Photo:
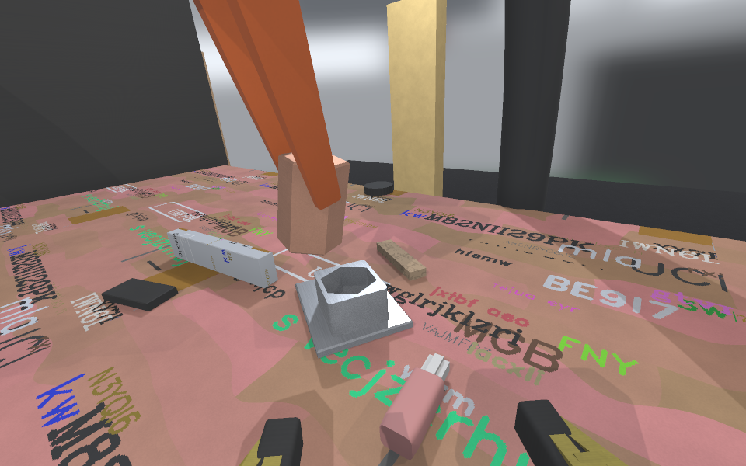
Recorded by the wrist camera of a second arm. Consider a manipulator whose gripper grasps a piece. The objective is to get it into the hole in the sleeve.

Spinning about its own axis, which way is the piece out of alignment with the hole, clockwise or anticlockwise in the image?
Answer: It's out anticlockwise.

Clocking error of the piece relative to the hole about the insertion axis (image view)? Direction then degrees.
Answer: CCW 14 deg

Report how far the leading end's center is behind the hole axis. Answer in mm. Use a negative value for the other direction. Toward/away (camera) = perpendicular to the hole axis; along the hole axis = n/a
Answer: -6.0

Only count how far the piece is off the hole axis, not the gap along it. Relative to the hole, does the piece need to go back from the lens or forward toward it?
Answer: Back from the lens, 6.0 mm.

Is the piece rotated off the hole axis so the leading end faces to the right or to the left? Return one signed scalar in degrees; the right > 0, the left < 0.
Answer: -11

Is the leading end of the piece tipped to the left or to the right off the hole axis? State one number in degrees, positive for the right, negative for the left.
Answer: -11

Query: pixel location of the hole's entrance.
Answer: (348, 279)

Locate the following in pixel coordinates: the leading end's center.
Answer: (309, 242)

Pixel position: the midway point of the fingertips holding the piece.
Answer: (311, 192)

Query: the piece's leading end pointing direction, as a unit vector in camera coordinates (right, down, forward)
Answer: [-0.13, 0.91, 0.40]

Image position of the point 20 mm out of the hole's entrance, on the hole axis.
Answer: (345, 253)

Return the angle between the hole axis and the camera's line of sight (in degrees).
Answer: 59

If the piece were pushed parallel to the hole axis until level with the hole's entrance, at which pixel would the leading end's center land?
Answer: (317, 289)

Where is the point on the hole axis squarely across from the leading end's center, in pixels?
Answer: (343, 234)

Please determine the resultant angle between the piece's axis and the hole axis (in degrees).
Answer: 12
